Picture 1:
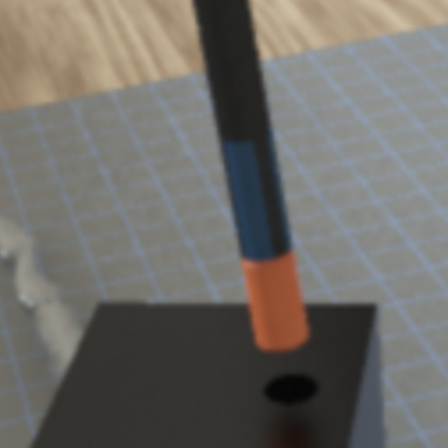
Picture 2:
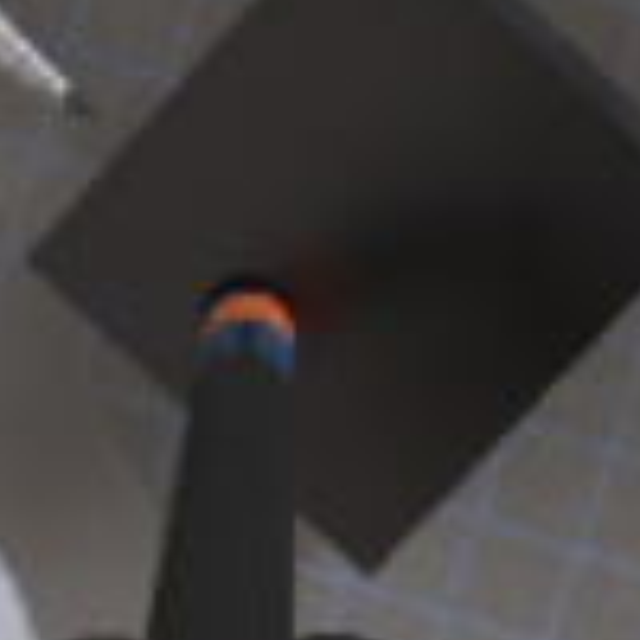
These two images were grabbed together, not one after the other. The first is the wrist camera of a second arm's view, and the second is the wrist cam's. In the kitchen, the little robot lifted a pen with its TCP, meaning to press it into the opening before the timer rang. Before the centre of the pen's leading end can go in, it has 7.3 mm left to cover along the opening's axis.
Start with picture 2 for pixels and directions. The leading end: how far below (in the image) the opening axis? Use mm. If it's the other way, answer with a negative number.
0.2
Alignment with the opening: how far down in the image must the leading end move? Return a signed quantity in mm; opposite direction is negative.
-0.2
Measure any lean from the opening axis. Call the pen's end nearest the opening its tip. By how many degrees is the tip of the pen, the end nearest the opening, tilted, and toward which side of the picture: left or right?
8° to the left
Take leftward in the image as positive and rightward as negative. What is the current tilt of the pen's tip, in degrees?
8°
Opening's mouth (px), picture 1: (291,389)
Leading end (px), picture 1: (283,343)
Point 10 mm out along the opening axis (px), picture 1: (285,332)
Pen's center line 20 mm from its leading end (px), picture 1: (260,218)
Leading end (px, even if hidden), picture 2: (248,333)
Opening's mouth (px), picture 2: (246,318)
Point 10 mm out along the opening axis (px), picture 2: (229,335)
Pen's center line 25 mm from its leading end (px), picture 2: (244,381)
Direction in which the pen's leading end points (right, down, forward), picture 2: [0.00, -0.17, 0.99]
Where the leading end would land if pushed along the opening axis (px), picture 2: (260,320)
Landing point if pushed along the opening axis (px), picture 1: (287,384)
